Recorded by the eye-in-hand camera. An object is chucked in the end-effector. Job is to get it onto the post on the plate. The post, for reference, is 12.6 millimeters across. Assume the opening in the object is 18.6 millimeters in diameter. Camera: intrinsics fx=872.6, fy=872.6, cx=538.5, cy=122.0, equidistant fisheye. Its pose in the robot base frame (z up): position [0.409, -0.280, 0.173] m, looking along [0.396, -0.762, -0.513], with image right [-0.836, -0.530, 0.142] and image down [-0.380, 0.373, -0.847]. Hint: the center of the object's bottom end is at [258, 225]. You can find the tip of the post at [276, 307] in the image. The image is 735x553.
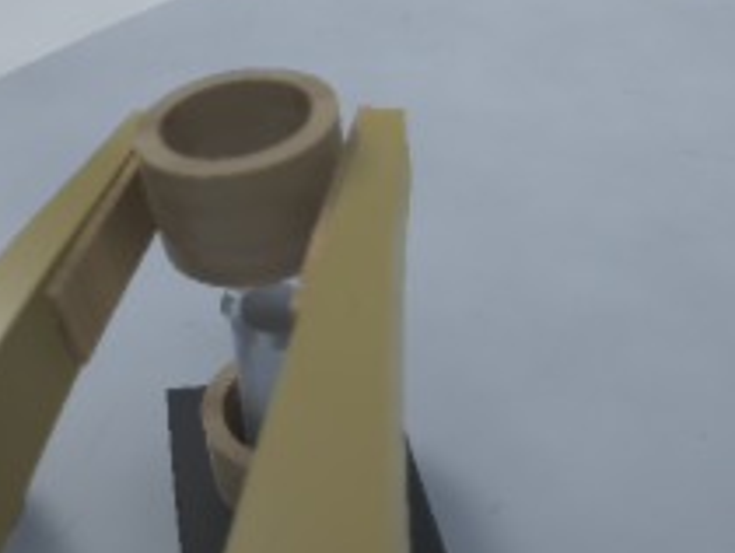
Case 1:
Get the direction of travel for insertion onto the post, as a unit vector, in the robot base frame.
[0.00, 0.00, -1.00]
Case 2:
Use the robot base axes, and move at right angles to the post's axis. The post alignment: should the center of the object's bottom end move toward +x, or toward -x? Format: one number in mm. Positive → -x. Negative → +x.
3.6
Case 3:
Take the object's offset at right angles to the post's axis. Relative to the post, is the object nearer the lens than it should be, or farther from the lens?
Farther
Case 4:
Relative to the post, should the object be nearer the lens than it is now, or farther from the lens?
Nearer
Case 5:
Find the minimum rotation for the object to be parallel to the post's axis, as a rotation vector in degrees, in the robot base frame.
[4, -7, 0]
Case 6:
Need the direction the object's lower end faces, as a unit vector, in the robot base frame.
[-0.12, -0.07, -0.99]
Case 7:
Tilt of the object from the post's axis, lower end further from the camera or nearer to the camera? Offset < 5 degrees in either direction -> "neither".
neither
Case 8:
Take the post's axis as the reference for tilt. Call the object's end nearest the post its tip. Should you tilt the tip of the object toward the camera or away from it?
away
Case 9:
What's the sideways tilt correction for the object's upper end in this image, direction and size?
Right, 8°
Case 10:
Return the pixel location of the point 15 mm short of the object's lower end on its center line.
[236, 122]
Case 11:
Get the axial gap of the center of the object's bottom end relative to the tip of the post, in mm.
11.3 mm
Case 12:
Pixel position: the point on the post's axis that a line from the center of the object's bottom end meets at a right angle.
[272, 241]
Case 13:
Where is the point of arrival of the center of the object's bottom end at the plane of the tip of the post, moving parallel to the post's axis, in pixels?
[262, 291]
